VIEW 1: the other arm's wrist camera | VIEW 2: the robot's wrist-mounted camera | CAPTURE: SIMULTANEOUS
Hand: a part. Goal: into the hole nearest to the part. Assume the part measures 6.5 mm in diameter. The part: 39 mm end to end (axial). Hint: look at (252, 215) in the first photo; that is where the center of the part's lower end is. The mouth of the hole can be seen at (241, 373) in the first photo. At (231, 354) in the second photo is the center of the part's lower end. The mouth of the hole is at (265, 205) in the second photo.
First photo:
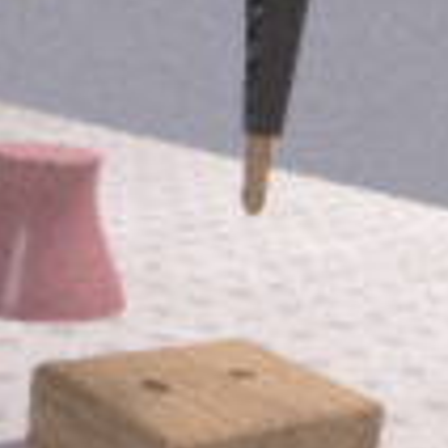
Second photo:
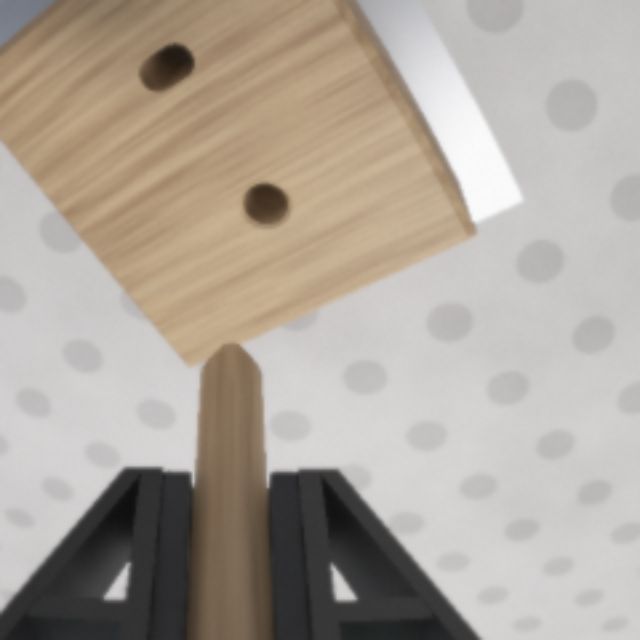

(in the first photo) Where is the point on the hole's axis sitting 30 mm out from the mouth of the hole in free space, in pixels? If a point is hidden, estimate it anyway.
(254, 262)
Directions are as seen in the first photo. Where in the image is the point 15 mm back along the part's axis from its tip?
(257, 157)
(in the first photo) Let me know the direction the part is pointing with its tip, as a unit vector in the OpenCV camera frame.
[-0.10, 0.99, 0.07]
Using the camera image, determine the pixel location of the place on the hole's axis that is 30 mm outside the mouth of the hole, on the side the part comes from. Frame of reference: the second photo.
(238, 306)
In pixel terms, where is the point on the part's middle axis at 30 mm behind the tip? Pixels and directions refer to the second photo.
(230, 587)
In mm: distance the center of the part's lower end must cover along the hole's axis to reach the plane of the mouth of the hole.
42 mm
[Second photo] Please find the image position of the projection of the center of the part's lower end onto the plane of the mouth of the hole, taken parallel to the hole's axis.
(271, 195)
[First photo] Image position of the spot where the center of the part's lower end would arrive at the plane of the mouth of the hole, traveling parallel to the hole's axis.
(234, 371)
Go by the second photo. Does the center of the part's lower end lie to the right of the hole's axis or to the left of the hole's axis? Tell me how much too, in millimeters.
Right, 1 mm
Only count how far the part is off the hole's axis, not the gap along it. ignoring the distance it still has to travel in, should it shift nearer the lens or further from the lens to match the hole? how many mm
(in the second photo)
further from the lens, 2 mm
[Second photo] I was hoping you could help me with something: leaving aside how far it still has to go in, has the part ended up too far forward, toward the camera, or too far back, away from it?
forward
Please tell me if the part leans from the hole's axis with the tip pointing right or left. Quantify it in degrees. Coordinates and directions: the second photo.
Left, 8 degrees
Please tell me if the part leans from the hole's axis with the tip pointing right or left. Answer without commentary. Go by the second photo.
Left
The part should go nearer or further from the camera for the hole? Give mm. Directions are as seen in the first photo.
Nearer, 1 mm.
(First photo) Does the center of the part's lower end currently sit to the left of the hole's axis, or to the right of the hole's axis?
Left
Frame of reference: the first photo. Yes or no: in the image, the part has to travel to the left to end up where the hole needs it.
No
